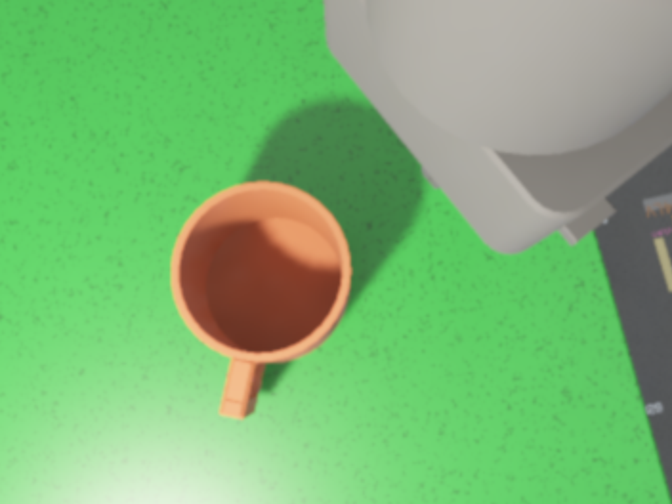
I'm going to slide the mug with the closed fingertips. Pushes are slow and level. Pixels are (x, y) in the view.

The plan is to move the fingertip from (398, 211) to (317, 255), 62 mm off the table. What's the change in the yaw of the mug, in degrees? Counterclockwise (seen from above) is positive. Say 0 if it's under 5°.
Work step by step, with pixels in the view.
In the view, it goes mostly left.
The center of mass is at (267, 290). Projected to the push's height, it's at (263, 286).
The push's line passes through the center of mass.
Pushing left, through the center of mass, slides it with almost no turn.
Answer: 0
